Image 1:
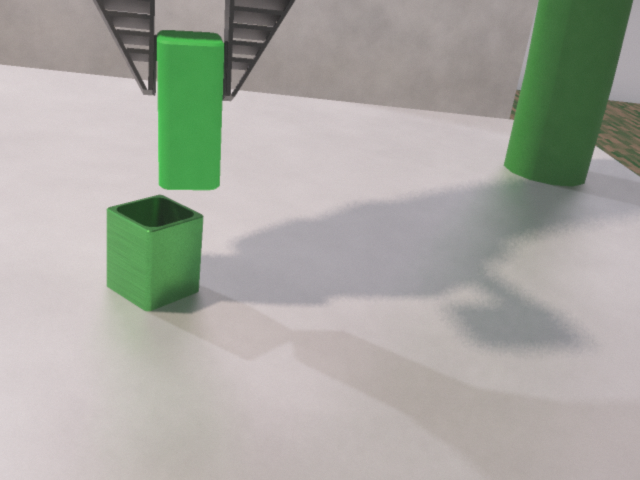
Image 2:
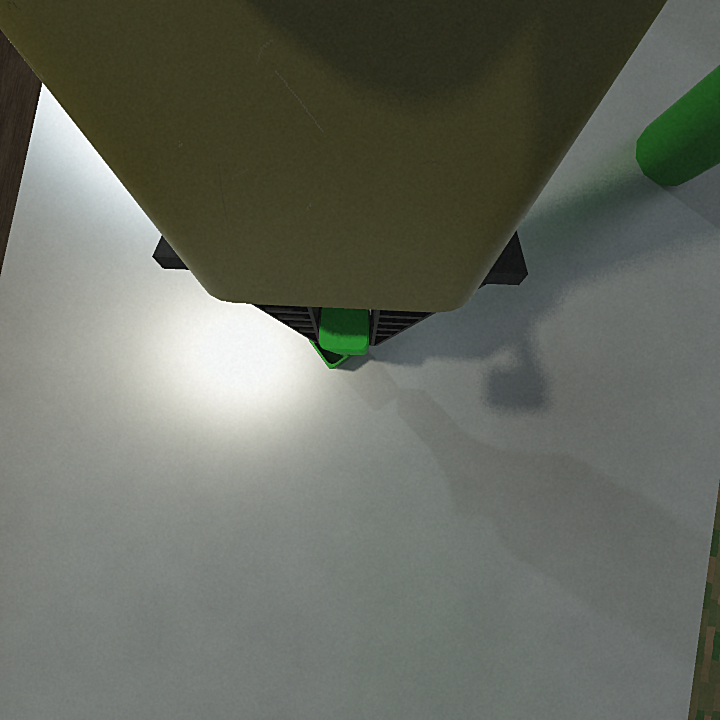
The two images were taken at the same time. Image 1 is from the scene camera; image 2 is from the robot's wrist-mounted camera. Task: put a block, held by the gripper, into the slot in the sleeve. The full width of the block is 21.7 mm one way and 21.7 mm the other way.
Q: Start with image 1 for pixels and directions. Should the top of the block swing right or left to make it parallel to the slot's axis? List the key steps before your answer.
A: Bottom at (188, 179)
50 mm back along its center line: (190, 41)
If it were straight, that would be at (196, 41)
The difference has a component of 5.9 px left
At about 3.02 px/mm, that's 5.9 / 3.02 = 2.0 mm
Its top leans asin(2.0 / 50) = 2° that way, so its bottom points right
=> Right

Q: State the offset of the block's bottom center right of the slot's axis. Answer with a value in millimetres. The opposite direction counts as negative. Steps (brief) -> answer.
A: Bottom at (188, 179), slot at (155, 211)
Gap along the axis ≈ 11.9 mm
Pushed straight in, it lands at (187, 209)
Its miss has a component of 31.5 px right
Scale that way ≈ 2.76 px/mm
Offset = 31.5 / 2.76 = 11.4 mm
=> 11.4

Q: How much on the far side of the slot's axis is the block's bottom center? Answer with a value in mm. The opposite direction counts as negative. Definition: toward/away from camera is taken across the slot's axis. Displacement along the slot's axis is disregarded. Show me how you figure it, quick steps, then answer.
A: Bottom at (188, 179), slot at (155, 211)
Gap along the axis ≈ 11.9 mm
Pushed straight in, it lands at (187, 209)
Its miss has a component of 3.5 px farther from the camera
Scale that way ≈ 1.05 px/mm
Offset = 3.5 / 1.05 = 3.3 mm
=> 3.3

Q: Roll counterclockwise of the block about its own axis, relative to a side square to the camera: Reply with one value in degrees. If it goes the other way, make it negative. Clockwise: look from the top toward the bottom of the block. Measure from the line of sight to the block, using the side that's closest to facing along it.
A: 2

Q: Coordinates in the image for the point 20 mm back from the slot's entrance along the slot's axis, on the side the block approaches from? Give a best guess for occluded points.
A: (157, 159)

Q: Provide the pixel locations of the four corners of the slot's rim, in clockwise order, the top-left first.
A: (111, 208), (160, 195), (199, 215), (150, 229)

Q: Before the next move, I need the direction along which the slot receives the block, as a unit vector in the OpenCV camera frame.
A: [-0.13, 0.90, 0.41]

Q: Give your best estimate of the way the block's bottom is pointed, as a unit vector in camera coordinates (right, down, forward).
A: [-0.09, 0.90, 0.43]

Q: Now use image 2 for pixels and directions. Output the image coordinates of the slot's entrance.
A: (334, 343)

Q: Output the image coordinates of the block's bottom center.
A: (351, 337)

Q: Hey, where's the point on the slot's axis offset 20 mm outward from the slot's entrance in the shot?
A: (331, 339)

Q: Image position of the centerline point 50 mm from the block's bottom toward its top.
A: (344, 326)

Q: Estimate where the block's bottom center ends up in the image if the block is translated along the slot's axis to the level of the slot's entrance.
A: (352, 339)
